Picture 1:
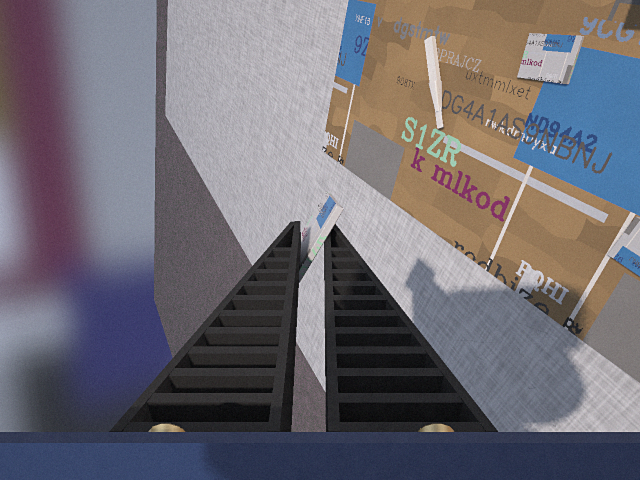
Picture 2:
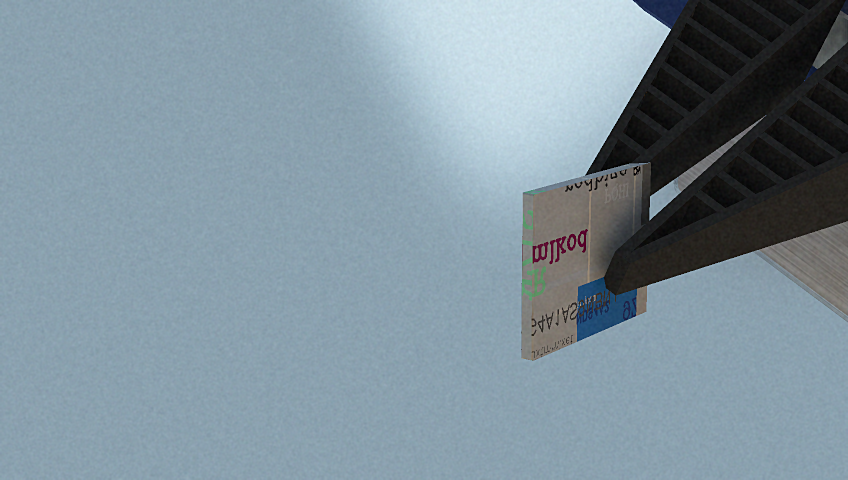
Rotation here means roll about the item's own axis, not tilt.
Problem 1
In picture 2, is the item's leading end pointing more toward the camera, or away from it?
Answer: toward
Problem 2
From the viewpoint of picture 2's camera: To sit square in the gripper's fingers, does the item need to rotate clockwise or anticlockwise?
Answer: clockwise
